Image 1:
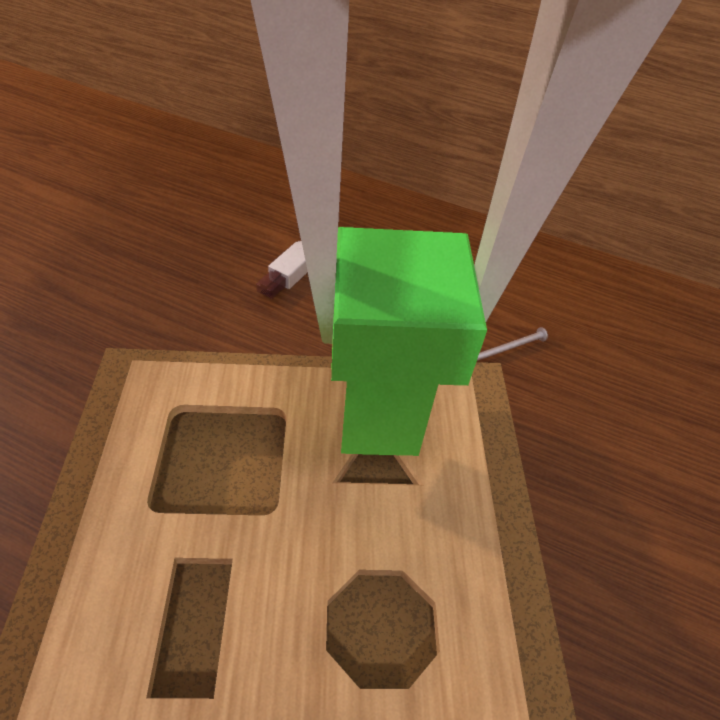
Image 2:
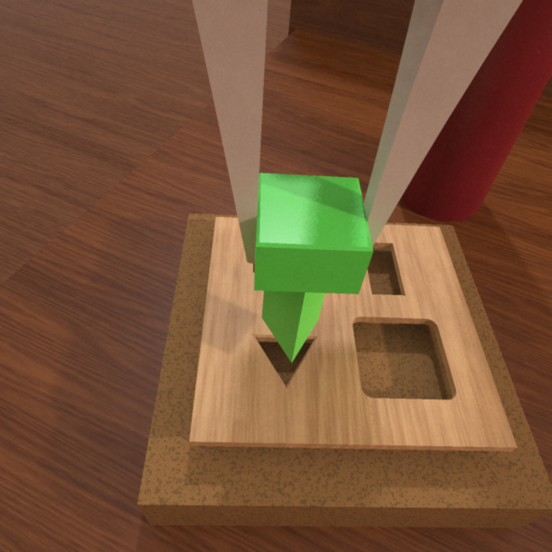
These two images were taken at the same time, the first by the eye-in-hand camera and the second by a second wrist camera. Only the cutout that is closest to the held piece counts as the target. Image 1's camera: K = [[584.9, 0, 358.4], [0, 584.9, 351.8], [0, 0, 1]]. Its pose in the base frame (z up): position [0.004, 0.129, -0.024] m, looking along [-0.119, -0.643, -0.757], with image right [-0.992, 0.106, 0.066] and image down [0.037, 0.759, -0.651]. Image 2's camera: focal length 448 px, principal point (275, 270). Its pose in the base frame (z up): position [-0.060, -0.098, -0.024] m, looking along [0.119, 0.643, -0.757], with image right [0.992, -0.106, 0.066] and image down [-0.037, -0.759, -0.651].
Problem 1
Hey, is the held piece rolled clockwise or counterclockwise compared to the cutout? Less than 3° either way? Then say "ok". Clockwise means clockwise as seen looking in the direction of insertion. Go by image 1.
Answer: ok

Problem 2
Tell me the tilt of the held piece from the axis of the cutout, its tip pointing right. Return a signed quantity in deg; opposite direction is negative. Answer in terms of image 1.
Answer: 0.0

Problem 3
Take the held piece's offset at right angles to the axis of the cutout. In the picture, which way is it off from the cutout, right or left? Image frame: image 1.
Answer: left

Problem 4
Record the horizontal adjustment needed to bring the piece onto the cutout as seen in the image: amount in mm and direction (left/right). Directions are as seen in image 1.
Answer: 1 mm right
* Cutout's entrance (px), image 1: (377, 461)
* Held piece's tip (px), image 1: (379, 435)
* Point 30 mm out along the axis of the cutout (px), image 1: (385, 417)
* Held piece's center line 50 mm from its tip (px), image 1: (394, 344)
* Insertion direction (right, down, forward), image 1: [-0.07, 0.65, 0.76]
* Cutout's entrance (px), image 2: (285, 352)
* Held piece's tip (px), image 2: (290, 332)
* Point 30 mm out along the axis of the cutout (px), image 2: (290, 318)
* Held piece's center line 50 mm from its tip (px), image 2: (302, 263)
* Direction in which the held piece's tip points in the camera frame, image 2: [-0.07, 0.65, 0.76]
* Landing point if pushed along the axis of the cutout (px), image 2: (287, 352)
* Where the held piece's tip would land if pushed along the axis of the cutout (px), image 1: (374, 461)

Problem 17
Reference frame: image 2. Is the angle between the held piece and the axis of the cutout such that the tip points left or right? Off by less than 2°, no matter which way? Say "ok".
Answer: ok
